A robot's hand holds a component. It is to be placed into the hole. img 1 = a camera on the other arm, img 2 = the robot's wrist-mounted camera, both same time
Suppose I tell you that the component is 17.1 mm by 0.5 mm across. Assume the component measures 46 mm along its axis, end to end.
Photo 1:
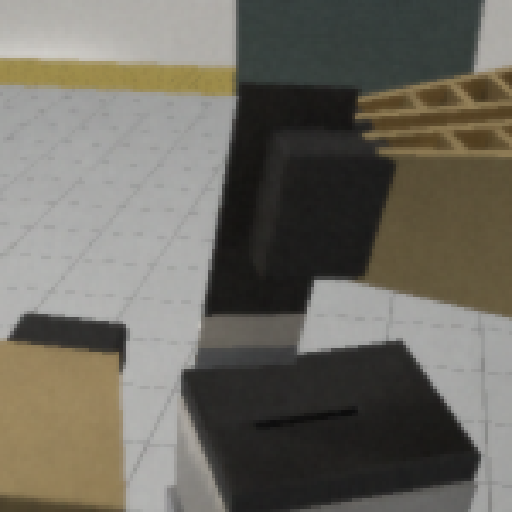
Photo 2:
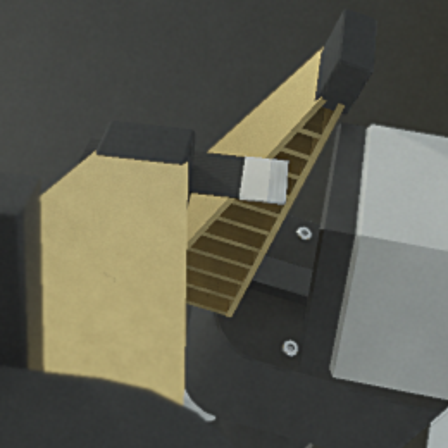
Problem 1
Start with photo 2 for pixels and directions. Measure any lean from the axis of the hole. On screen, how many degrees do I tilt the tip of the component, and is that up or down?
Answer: 4°, down
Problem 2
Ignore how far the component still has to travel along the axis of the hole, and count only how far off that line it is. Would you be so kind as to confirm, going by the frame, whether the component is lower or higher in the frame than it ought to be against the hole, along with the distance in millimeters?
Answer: Higher, 10 mm
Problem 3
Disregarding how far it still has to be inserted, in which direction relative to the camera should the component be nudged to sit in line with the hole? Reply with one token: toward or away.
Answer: toward
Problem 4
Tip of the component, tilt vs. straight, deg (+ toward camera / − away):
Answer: -4°
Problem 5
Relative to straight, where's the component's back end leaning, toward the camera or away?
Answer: It's leaning toward the camera.
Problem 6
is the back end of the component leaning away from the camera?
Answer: no
